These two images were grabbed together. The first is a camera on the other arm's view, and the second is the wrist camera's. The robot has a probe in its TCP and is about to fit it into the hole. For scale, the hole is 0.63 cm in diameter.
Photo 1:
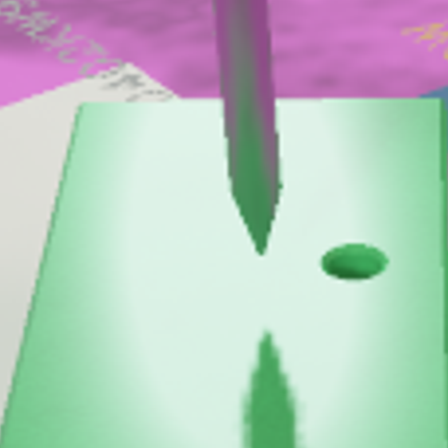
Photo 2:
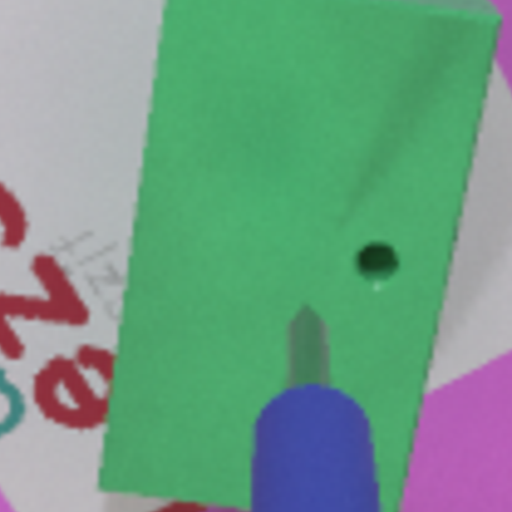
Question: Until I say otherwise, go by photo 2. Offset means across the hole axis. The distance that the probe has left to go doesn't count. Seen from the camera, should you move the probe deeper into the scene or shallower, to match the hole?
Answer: Shallower
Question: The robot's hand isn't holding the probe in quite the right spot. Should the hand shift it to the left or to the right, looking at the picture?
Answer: It should shift it to the right.
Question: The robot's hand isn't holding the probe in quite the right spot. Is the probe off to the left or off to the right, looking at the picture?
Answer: It's off to the left.
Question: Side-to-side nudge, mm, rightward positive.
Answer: 11.3 mm
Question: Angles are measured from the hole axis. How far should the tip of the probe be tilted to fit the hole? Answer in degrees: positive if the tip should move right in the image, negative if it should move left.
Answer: -2°
